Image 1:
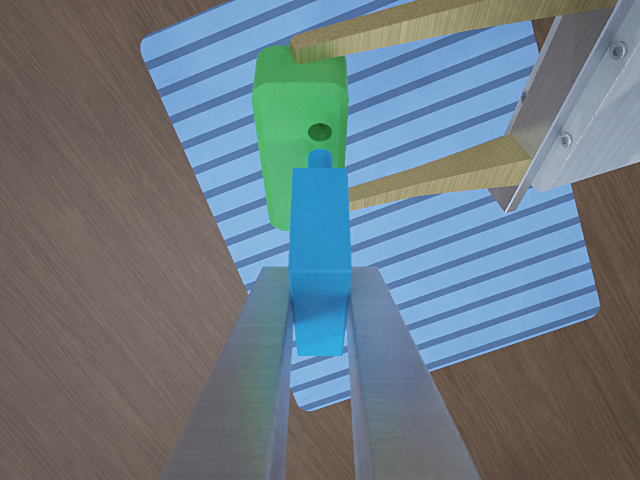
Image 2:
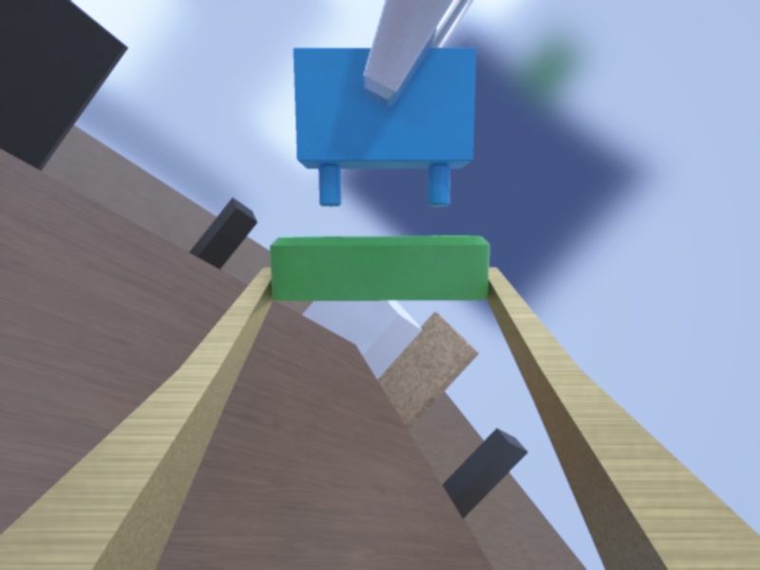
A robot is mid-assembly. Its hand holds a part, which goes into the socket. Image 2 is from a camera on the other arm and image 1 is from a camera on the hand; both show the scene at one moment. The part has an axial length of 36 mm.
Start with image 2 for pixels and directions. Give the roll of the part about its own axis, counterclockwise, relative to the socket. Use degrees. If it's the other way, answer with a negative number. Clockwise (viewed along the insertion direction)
0
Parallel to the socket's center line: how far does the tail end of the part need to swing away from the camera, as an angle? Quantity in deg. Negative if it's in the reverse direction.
0
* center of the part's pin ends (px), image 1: (319, 194)
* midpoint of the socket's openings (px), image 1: (319, 171)
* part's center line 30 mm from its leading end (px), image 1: (319, 296)
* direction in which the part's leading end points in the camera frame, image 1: [0.00, -0.83, 0.57]
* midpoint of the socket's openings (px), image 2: (384, 236)
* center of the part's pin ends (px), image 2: (384, 206)
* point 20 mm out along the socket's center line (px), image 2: (384, 158)
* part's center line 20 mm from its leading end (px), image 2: (384, 125)
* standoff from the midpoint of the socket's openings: 8 mm
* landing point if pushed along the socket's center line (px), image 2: (384, 236)
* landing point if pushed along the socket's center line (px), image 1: (319, 171)
